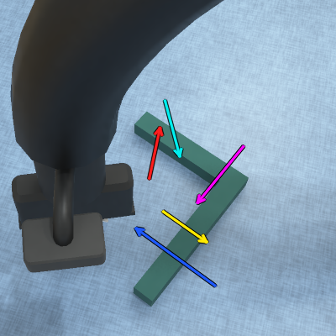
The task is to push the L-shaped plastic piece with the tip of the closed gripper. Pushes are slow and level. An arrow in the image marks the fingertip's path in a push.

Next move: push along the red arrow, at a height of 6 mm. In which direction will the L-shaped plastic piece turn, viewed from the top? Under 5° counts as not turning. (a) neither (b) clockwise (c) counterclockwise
b
